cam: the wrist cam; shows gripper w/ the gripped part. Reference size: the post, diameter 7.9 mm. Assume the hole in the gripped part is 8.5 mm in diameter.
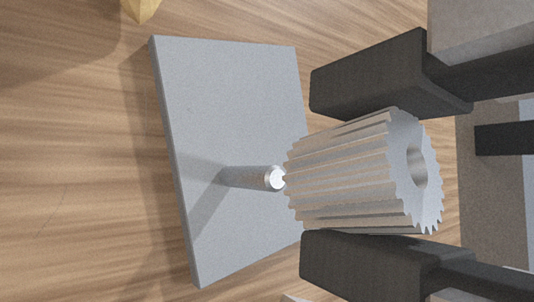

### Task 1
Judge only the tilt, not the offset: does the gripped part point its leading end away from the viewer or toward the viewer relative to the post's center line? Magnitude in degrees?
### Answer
5° toward

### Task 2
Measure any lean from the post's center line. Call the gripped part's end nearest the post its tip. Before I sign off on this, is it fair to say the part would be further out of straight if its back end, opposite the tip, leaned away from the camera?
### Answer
Yes

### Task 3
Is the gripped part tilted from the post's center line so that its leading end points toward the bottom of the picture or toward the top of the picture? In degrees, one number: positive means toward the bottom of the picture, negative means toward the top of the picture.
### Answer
11

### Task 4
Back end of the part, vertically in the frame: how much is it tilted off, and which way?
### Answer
11°, up

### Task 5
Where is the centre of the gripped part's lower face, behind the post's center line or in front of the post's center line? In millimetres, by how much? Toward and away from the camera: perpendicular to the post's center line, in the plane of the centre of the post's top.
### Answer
0.5 mm in front

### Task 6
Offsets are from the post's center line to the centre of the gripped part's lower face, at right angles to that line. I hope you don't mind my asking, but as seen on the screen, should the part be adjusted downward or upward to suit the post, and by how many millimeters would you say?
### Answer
Upward, 0.6 mm

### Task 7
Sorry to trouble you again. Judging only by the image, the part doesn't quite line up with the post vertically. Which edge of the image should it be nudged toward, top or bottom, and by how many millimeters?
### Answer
Top, 0.6 mm

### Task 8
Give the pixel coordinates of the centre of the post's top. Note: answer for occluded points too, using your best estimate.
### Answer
(277, 178)

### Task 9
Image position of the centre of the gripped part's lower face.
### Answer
(317, 183)

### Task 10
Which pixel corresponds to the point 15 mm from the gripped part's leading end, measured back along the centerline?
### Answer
(375, 173)

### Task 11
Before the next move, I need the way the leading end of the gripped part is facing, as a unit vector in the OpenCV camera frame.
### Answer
[-0.65, 0.22, 0.72]

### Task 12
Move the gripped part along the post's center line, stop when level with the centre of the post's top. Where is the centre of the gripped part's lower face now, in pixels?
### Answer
(276, 180)

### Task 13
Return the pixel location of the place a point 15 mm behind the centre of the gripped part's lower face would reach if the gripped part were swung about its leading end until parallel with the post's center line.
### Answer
(373, 187)
